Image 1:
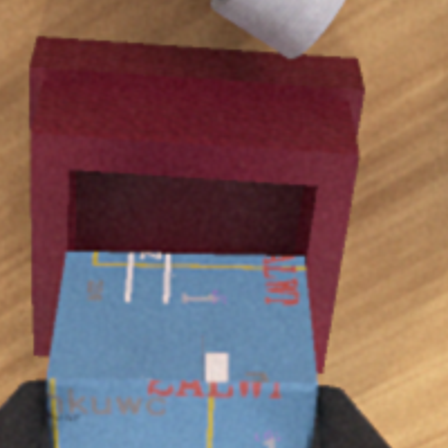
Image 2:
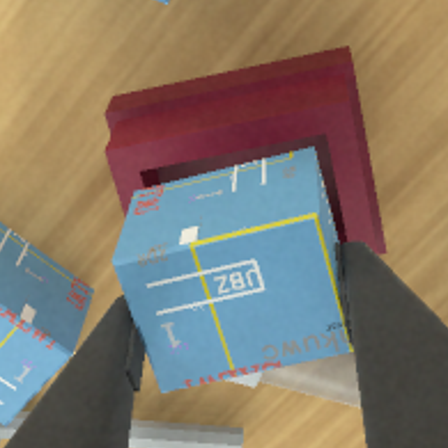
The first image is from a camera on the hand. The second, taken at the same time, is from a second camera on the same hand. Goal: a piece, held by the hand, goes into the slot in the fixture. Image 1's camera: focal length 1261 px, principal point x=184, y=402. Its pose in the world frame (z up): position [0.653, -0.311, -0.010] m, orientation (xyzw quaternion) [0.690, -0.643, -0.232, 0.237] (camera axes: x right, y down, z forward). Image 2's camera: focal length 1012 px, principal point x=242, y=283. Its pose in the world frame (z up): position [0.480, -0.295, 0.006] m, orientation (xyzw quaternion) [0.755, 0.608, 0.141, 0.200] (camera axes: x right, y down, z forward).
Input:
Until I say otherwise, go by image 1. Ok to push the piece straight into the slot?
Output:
No. Roll the piece 3° clockwise, as seen from its back end. Move the piece 3.2 mm towards the camera. Then push it straight in.

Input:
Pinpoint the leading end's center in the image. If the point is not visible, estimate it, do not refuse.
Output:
x=184, y=325

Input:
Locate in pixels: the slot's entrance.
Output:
x=186, y=261

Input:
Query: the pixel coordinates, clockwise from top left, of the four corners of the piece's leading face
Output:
x=72, y=253, x=298, y=258, x=287, y=392, x=78, y=387

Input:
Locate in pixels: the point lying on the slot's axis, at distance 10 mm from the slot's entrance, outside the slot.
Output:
x=185, y=301

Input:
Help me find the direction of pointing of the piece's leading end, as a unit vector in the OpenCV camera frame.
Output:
[0.01, -0.63, 0.77]

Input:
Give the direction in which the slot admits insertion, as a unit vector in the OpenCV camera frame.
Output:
[0.01, -0.63, 0.78]

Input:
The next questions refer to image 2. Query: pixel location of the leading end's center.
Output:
x=242, y=230

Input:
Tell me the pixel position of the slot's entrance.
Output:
x=248, y=219

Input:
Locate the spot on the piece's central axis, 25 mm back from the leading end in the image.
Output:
x=237, y=299

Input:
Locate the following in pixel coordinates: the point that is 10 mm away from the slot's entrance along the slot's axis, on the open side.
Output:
x=246, y=243

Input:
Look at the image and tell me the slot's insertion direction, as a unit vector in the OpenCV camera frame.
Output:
[0.03, -0.47, 0.88]

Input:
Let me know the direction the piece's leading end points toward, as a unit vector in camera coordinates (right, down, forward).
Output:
[0.03, -0.47, 0.88]

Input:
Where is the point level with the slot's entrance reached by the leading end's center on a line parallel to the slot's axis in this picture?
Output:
x=244, y=204

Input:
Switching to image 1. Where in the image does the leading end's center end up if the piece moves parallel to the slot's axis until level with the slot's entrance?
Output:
x=185, y=280

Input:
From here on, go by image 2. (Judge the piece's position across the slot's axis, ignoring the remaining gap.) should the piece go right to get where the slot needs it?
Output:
yes

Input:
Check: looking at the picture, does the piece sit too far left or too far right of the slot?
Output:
Too far left
